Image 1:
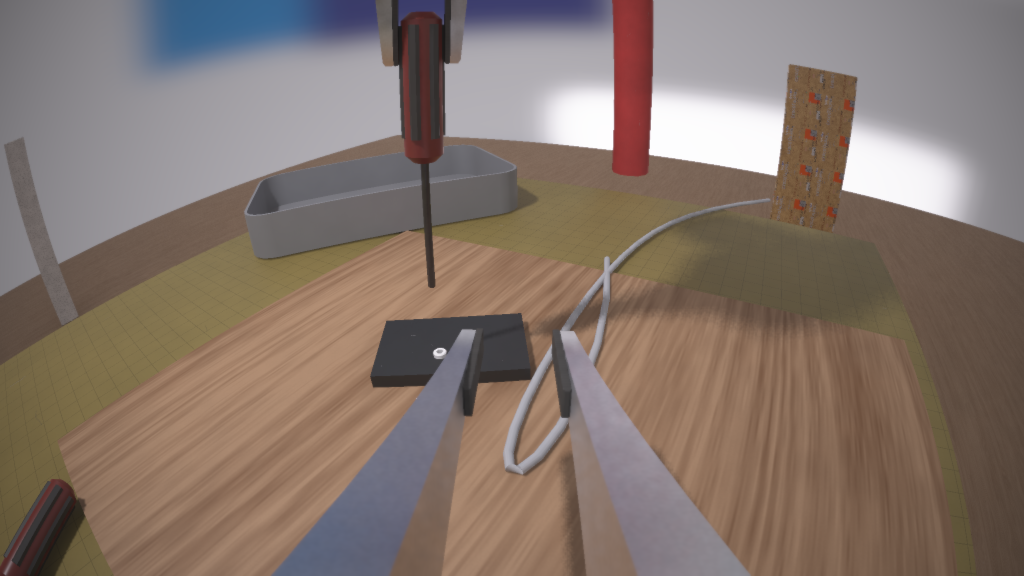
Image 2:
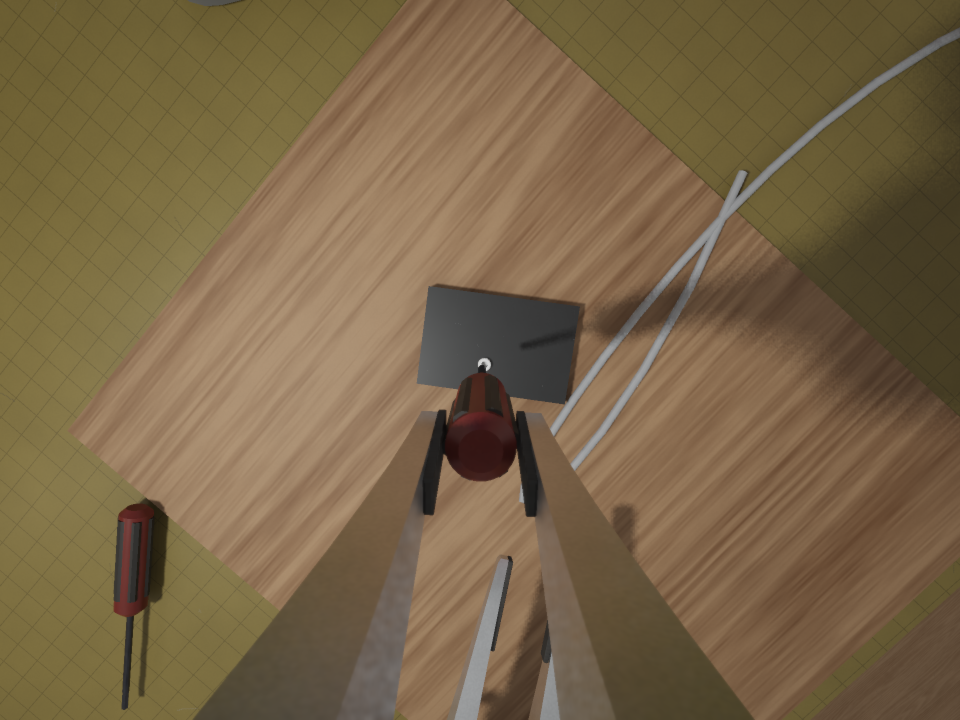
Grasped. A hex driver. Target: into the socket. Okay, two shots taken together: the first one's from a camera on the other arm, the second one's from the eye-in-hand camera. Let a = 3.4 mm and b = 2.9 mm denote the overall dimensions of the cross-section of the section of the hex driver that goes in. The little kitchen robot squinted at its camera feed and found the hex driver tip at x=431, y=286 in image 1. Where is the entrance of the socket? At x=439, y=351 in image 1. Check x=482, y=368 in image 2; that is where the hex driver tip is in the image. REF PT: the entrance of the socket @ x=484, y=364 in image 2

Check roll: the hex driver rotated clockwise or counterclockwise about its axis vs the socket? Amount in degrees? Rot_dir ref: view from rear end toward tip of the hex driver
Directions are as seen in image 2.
Hard to tell from this view: somewhere between 21° clockwise and 14° counterclockwise. A closer look or another angle would help.
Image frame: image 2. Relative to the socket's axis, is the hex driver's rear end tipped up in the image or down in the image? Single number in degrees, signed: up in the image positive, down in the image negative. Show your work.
Tip at x=482, y=368
50 mm back along its center line: x=481, y=391
If it were straight, that would be at x=475, y=386
The difference has a component of 4.3 px down in the image
At about 3.0 px/mm, that's 4.3 / 3.0 = 1.4 mm
Its rear end leans asin(1.4 / 50) = 2° that way, so its tip points up in the image
So: -2
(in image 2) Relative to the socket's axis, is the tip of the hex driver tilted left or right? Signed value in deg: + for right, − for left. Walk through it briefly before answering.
Tip at x=482, y=368
50 mm back along its center line: x=481, y=391
If it were straight, that would be at x=475, y=386
The difference has a component of 6.5 px right
At about 3.04 px/mm, that's 6.5 / 3.04 = 2.1 mm
Its rear end leans asin(2.1 / 50) = 2° that way, so its tip points left
So: -2
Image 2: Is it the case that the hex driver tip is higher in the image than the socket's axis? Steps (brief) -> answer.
Tip at x=482, y=368, socket at x=484, y=364
Gap along the axis ≈ 33.5 mm
Pushed straight in, it lands at x=485, y=359
Its miss has a component of 5.1 px up in the image
Scale that way ≈ 2.05 px/mm
Offset = 5.1 / 2.05 = 2.5 mm
So: Yes
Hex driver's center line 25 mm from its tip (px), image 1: x=428, y=234
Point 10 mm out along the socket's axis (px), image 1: x=437, y=333
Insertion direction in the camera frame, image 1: [0.02, 0.88, 0.47]
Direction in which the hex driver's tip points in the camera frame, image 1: [-0.02, 0.87, 0.49]
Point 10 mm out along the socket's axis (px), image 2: x=483, y=367
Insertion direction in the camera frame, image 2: [0.05, -0.11, 0.99]
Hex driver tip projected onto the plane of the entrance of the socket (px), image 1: x=440, y=348
